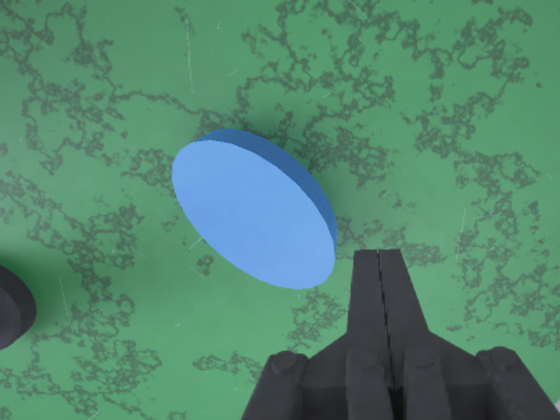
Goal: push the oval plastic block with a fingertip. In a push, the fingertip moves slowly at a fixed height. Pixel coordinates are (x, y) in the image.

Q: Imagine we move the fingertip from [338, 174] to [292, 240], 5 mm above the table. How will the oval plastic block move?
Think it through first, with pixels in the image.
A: In the image, it goes mostly down.
The center of mass is at [263, 208]. Projected to the push's height, it's at [267, 201].
The push's line passes right of the center of mass.
Pushing down, right of the center of mass, turns it clockwise.
Answer: It slides, and turns clockwise by about 40° (seen from above).
